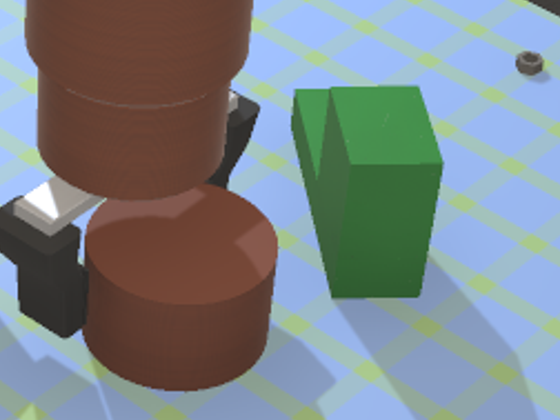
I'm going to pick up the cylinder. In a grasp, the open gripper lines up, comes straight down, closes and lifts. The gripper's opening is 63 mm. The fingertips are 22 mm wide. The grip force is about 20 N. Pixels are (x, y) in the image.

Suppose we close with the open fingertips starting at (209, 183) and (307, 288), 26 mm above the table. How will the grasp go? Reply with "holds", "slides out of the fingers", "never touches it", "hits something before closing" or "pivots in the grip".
slides out of the fingers
